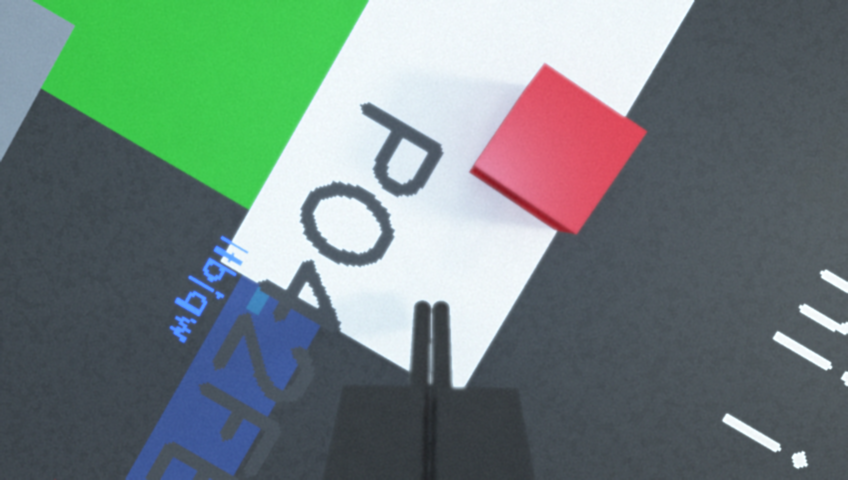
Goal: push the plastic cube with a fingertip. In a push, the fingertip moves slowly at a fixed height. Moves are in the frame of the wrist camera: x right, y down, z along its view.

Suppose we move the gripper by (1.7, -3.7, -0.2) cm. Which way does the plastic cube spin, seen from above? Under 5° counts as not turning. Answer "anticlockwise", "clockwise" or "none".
clockwise
